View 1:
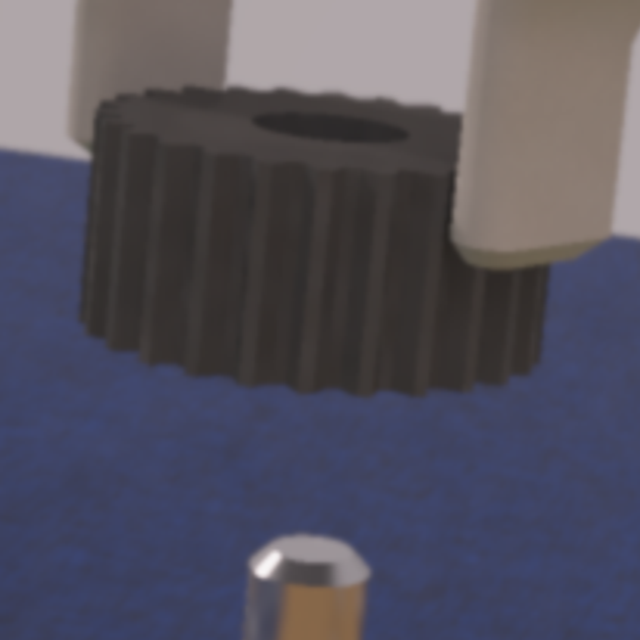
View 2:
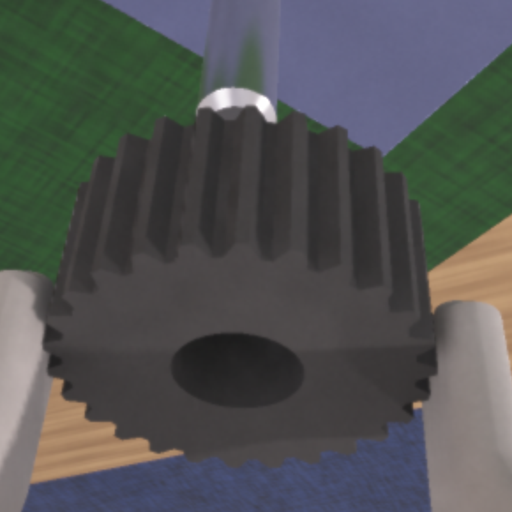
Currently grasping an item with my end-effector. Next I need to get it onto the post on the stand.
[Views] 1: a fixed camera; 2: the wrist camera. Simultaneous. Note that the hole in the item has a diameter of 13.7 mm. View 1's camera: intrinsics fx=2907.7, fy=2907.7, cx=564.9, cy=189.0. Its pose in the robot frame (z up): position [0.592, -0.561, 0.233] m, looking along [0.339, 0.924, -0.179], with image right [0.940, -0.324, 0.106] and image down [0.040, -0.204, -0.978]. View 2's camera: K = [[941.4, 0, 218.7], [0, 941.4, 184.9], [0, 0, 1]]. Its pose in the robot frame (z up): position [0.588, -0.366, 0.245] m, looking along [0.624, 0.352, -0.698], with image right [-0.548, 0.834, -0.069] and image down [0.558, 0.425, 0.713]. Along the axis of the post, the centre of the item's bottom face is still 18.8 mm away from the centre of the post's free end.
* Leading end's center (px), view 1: (311, 335)
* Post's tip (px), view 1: (311, 549)
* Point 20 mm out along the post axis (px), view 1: (332, 328)
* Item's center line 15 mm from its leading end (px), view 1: (327, 166)
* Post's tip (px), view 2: (235, 127)
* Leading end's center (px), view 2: (246, 236)
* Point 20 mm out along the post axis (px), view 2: (225, 243)
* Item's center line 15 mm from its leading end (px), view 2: (239, 344)
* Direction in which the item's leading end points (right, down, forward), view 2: [0.07, -0.71, 0.70]
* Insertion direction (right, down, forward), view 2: [0.07, -0.71, 0.70]
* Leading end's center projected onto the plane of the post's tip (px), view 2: (253, 128)
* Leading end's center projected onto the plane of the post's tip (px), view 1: (291, 542)
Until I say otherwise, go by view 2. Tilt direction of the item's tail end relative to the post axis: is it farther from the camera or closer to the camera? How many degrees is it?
0.0°
